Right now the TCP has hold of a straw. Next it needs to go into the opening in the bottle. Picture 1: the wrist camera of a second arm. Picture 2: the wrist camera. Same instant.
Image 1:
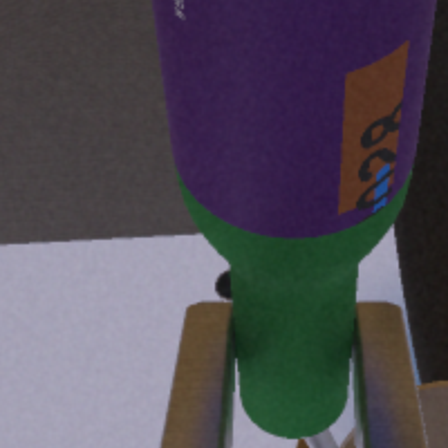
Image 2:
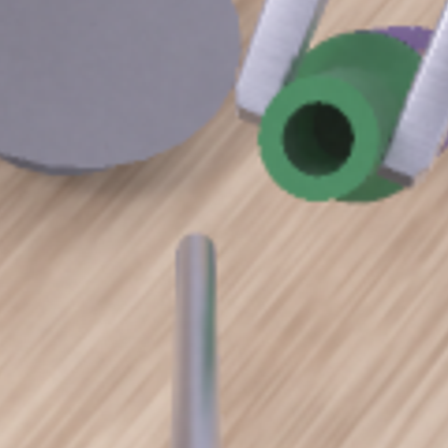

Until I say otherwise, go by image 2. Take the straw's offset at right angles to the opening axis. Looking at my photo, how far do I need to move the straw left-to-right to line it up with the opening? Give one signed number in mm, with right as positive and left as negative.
+13.7 mm

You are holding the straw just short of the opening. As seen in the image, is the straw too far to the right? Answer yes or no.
No

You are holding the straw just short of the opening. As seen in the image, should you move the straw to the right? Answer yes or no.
Yes

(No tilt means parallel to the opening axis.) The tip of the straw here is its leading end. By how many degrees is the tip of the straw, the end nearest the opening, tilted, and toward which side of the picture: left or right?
10° to the left

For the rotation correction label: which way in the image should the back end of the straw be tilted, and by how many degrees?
Left, 10°

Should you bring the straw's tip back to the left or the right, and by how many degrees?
The right, 10°

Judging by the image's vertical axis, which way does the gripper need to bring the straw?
Up

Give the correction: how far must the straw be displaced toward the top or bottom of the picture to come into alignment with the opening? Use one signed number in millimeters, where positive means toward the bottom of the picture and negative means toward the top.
-12.6 mm

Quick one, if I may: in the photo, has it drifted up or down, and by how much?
Down, 12.6 mm

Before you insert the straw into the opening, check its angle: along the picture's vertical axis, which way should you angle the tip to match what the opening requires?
Down
